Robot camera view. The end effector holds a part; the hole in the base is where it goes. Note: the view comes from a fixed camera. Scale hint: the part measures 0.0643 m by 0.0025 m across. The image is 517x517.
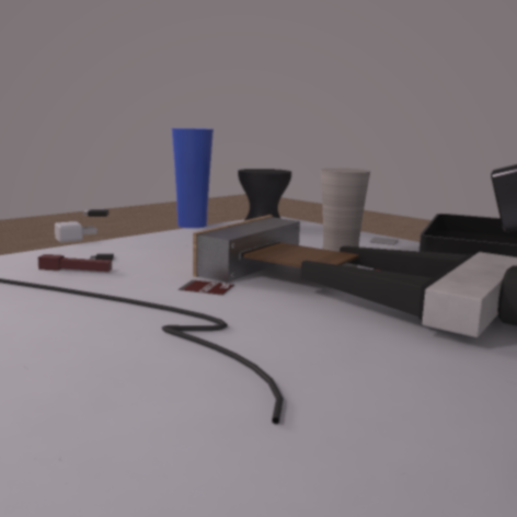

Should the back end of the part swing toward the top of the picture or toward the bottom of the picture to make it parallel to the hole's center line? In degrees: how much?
0 degrees

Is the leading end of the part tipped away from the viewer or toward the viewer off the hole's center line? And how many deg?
0 degrees
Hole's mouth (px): (261, 249)
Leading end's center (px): (263, 249)
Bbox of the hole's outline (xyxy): [241, 241, 280, 257]
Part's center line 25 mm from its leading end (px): (286, 253)
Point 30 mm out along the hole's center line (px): (289, 254)
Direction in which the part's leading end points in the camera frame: [-0.82, -0.14, 0.56]
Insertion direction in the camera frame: [-0.81, -0.15, 0.57]
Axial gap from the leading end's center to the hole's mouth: 1.8 mm
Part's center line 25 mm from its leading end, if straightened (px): (286, 253)
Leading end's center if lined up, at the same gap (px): (263, 249)
